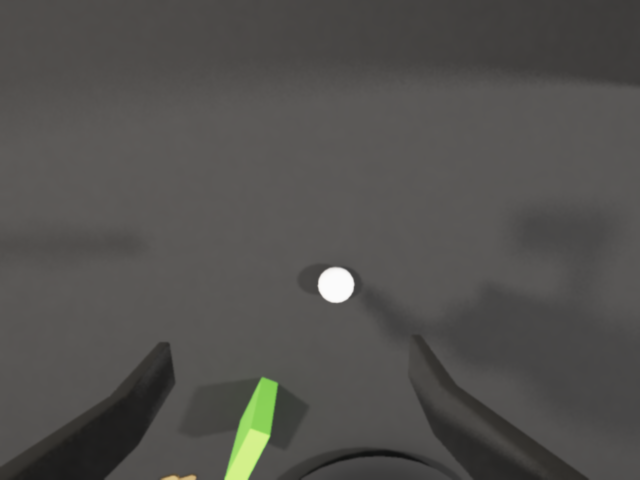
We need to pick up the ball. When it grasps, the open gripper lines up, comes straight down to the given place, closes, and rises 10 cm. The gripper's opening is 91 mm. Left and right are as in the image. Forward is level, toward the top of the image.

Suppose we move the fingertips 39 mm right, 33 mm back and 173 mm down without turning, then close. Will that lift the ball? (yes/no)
yes

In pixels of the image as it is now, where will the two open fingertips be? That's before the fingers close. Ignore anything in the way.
(297, 279) and (396, 277)

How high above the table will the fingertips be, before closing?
17 mm

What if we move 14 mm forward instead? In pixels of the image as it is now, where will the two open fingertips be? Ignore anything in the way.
(168, 330) and (411, 323)

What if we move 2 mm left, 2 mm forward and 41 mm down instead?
(202, 310) and (382, 305)

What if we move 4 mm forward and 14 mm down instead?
(185, 335) and (400, 328)

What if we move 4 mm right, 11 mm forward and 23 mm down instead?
(200, 310) and (404, 304)

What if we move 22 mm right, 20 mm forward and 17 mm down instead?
(235, 295) and (451, 290)

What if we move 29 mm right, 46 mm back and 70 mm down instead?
(272, 358) and (418, 354)

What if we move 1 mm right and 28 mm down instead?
(199, 327) and (395, 321)

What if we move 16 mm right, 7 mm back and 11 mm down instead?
(222, 363) and (437, 356)
